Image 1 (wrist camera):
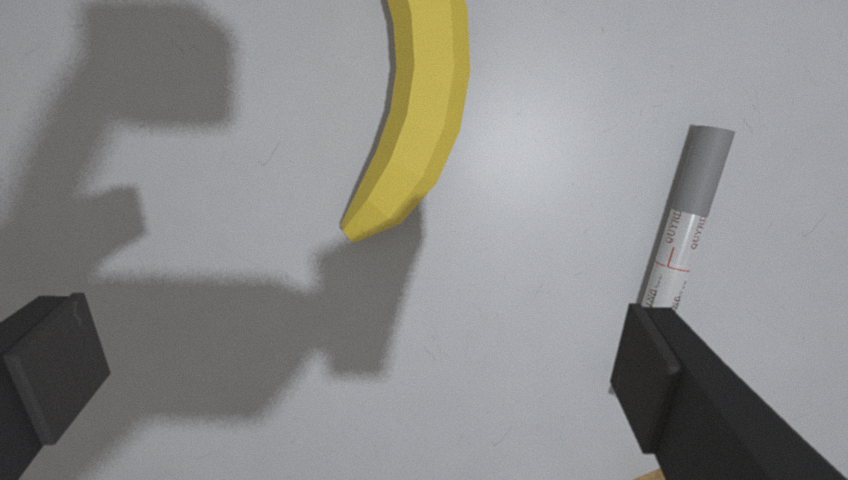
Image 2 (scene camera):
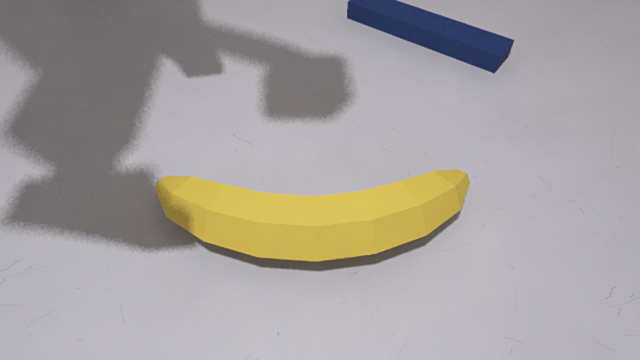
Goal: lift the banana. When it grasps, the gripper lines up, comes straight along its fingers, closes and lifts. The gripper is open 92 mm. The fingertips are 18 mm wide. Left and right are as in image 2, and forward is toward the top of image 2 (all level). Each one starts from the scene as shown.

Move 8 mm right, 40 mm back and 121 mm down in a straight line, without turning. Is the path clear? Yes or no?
Yes

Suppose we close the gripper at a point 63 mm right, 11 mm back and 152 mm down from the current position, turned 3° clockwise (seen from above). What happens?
It's held firmly, and lifts cleanly.
